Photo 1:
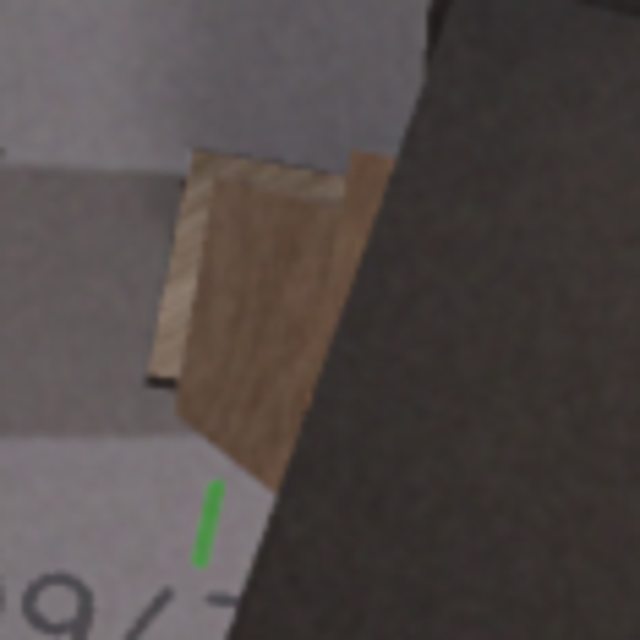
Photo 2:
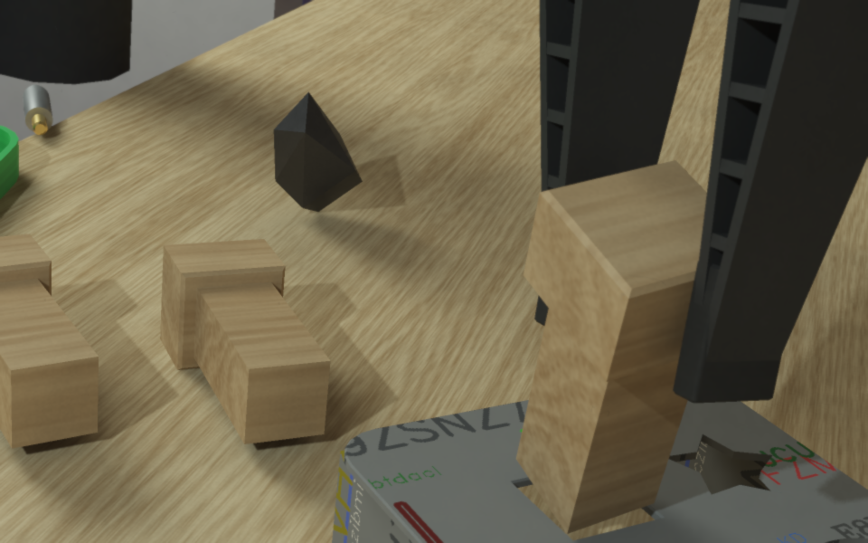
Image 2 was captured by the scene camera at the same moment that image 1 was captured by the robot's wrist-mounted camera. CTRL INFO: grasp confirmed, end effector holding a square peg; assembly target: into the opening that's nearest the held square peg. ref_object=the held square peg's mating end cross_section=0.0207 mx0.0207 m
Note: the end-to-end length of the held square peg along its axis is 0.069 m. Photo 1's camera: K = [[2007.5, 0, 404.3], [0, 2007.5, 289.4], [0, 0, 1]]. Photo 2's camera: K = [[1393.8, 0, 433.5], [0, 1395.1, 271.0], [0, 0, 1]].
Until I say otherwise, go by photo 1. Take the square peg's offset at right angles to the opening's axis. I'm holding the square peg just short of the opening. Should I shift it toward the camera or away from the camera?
I should shift it toward the camera.
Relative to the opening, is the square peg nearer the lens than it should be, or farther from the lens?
Farther
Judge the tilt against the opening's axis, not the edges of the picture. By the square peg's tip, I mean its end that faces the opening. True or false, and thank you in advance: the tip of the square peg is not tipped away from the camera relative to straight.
False
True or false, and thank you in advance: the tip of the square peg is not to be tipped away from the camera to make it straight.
True
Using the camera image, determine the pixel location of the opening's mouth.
(291, 289)
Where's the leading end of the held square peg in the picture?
(308, 312)
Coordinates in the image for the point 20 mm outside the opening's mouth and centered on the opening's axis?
(310, 379)
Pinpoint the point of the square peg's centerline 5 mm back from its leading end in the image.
(325, 320)
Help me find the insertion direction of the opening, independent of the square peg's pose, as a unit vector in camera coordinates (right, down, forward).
[-0.13, -0.36, 0.92]
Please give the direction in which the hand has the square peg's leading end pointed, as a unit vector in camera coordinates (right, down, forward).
[-0.33, -0.12, 0.94]
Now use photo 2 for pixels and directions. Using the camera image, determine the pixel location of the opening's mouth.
(586, 499)
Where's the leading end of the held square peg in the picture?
(584, 480)
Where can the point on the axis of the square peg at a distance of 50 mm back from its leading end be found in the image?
(633, 300)
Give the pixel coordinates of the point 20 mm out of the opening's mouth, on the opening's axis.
(601, 413)
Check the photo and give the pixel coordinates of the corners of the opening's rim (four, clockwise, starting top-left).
(512, 481), (598, 462), (661, 516), (573, 539)
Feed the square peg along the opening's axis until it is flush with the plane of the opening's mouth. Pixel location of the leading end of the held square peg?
(581, 499)
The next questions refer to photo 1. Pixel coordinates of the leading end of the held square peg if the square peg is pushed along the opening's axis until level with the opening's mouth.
(304, 294)
